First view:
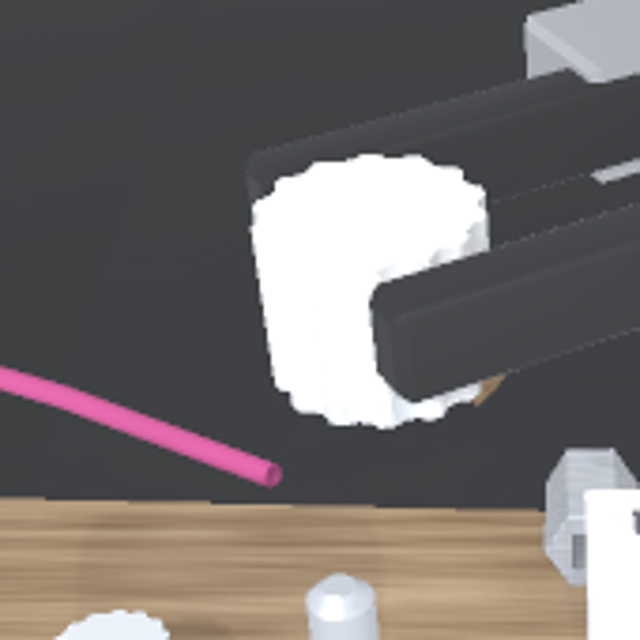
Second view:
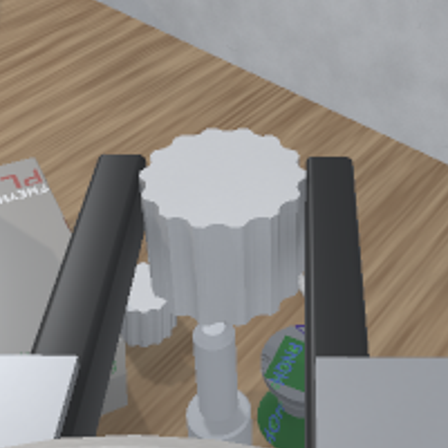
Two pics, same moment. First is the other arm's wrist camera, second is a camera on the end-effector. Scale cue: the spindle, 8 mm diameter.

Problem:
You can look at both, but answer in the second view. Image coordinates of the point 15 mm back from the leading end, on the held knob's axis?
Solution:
(224, 196)
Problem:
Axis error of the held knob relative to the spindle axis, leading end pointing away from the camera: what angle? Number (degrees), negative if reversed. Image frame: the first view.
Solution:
0
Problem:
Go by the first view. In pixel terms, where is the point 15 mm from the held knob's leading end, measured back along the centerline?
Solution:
(372, 245)
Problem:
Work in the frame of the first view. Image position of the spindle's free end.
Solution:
(338, 585)
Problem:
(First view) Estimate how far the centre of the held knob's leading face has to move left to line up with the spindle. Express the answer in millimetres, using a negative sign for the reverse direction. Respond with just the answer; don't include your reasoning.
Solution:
+8.0
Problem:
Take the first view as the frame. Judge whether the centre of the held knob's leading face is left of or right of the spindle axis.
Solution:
right
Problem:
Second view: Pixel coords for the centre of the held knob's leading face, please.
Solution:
(227, 268)
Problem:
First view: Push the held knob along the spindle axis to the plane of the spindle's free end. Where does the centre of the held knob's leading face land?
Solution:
(402, 538)
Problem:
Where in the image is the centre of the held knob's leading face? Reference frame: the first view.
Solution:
(385, 363)
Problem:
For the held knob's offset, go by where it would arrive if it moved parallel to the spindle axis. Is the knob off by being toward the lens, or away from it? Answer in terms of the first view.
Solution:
Away from the lens, 7.7 mm.
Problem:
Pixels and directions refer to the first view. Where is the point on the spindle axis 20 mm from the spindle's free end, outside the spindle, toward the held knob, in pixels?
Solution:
(321, 446)
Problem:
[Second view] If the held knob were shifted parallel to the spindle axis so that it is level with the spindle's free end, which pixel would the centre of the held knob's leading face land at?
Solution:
(232, 371)
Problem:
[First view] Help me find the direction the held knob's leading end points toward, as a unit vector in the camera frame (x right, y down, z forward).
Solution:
[0.02, 0.76, 0.65]
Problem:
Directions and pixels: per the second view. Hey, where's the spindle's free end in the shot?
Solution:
(213, 326)
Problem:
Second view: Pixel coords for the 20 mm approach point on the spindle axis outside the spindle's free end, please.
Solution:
(208, 247)
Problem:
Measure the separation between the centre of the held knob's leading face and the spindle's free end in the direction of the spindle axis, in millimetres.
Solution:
25.0 mm
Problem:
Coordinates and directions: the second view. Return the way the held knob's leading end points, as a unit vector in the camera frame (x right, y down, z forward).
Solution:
[-0.02, 0.84, 0.54]
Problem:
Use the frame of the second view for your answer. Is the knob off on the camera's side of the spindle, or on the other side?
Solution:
the camera's side
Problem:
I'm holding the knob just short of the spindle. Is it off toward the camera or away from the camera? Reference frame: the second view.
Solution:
It's off toward the camera.
